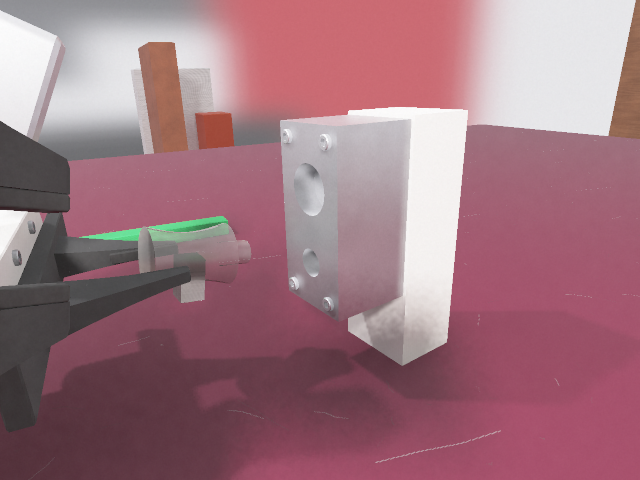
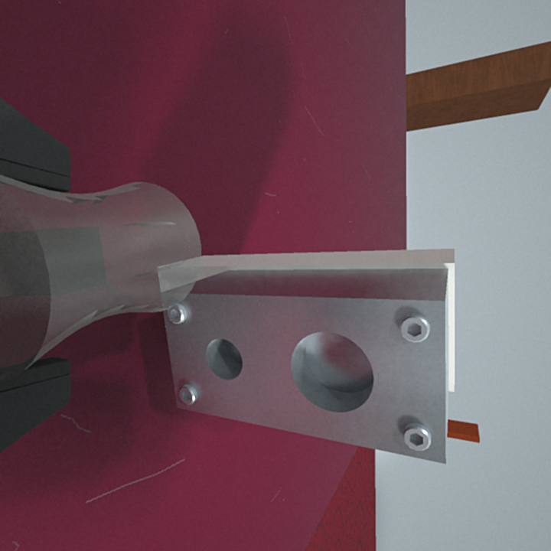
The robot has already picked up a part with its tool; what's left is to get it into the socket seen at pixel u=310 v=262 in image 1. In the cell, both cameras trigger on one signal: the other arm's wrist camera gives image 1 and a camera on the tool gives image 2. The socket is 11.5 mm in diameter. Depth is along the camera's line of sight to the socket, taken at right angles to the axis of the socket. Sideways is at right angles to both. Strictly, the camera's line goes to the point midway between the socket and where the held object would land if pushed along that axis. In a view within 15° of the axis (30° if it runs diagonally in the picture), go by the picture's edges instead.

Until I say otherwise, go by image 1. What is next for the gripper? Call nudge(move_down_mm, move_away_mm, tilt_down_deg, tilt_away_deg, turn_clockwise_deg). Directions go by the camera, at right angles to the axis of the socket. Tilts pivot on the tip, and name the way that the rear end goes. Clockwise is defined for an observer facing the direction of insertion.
nudge(11.5, -29.7, 9, 2, 0)

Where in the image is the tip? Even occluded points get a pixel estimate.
x=246, y=251

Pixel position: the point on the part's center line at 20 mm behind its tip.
x=201, y=255

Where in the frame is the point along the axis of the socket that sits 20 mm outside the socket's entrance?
x=266, y=276

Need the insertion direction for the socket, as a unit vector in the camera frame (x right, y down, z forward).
[0.81, -0.23, 0.55]

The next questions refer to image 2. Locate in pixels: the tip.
x=170, y=244

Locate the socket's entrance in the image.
x=223, y=359

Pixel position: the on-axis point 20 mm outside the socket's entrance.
x=171, y=396

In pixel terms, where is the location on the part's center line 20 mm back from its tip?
x=103, y=255

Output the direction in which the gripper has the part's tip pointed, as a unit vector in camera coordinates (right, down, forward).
[0.30, -0.17, 0.94]

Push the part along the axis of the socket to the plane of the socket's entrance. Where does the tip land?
x=203, y=239

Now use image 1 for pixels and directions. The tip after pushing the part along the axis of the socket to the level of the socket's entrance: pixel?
x=270, y=245
